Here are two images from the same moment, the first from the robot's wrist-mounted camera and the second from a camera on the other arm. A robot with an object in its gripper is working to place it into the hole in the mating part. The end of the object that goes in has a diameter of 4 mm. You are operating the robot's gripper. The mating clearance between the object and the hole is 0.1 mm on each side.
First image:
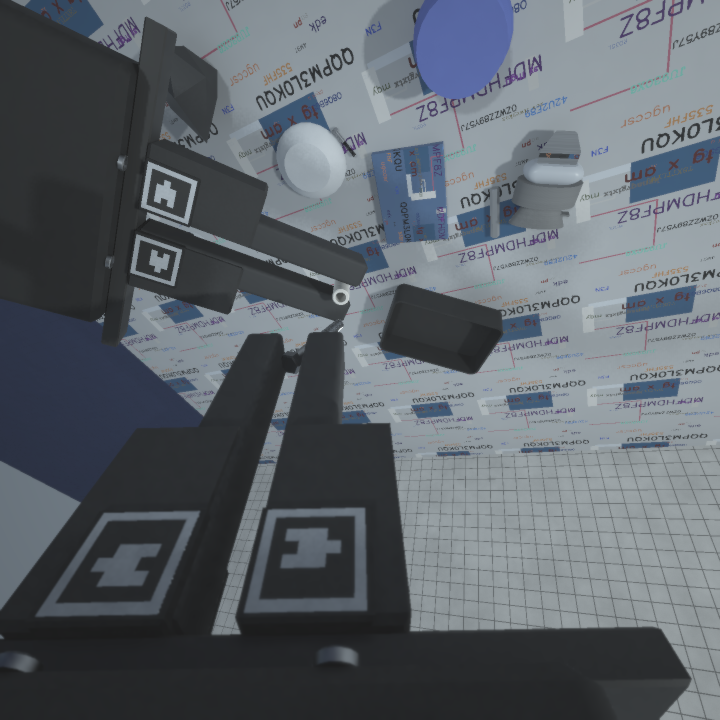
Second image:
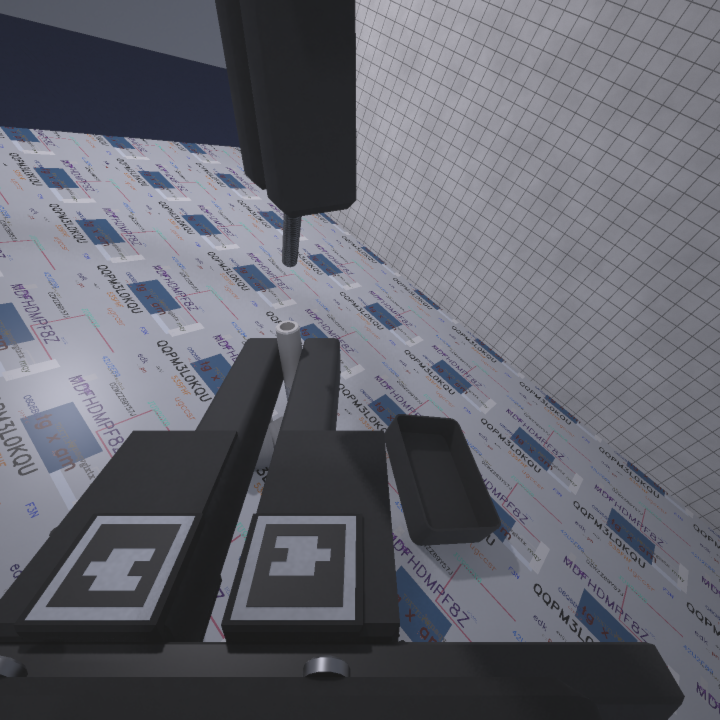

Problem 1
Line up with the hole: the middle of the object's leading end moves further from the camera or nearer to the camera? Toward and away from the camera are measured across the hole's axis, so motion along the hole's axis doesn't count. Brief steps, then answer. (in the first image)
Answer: The first image: tip at [339, 324], hole at [340, 297]
The second image: tip at [289, 261], hole at [287, 326]
Let g be the gap along the axis, d the offset away from the first image's camera, and s the offset to the right in the first image
s ≈ 0.5 mm
In the first image it looks 9.5 mm out along the axis: 0.36 g + 0.93 d = 9.5
In the second image it looks 16.2 mm out along the axis: 0.84 g + 0.05 d + 0.55 s = 16.2
Solving: g = 18.8 mm, d = 2.9 mm
Answer: nearer
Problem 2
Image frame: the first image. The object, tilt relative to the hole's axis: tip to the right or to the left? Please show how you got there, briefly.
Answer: Tip at [339, 324]
30 mm back along its center line: [291, 363]
If it were straight, that would be at [335, 367]
The difference has a component of 45.3 px to the left
At about 3.37 px/mm, that's 45.3 / 3.37 = 13.4 mm
Its rear end leans asin(13.4 / 30) = 27° that way, so its tip points to the right
Answer: right
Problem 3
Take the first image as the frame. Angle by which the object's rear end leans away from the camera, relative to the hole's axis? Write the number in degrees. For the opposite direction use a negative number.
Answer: 5
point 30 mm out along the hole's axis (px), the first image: [337, 330]
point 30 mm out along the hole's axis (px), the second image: [272, 219]
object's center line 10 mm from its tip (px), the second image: [291, 232]
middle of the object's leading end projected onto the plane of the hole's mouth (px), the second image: [297, 323]
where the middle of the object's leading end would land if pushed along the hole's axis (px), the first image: [341, 304]
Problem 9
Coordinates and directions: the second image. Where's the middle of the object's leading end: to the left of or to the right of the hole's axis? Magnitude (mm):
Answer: 2.8 mm right
